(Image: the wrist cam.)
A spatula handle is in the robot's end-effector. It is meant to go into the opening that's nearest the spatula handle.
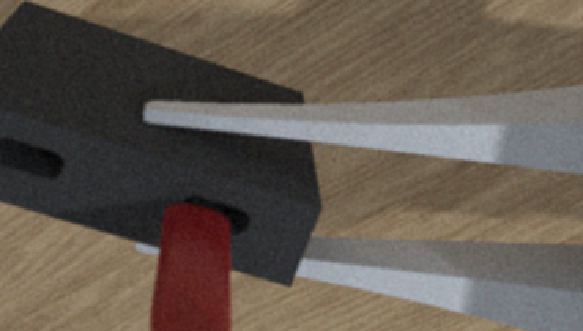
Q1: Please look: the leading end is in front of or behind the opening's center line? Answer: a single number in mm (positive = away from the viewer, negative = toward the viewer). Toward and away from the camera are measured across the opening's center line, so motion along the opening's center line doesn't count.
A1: -0.3
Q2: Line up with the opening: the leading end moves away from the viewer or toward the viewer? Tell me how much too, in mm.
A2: Away, 0.3 mm
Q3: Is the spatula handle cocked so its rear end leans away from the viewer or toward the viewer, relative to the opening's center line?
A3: Toward
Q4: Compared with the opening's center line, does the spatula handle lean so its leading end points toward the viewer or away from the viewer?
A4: Away
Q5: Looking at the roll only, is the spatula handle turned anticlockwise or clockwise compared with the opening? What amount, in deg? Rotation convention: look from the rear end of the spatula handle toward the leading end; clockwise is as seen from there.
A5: Anticlockwise, 2°
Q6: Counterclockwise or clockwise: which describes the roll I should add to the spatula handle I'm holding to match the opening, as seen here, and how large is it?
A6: Clockwise, 2°.
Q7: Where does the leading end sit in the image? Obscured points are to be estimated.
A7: [197, 213]
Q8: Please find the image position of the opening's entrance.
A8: [214, 215]
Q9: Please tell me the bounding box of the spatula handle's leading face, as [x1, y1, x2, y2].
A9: [178, 203, 216, 222]
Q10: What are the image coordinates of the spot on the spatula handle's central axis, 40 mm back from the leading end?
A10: [191, 308]
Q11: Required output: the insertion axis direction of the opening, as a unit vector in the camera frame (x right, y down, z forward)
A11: [-0.05, -0.40, 0.92]
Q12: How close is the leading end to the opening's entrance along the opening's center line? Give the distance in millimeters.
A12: 0.2 mm
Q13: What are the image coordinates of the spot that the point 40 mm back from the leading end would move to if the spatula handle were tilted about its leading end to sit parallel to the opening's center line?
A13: [186, 320]
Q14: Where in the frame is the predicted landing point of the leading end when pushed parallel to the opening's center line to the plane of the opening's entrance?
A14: [197, 212]
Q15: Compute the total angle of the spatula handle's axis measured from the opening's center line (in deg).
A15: 3°
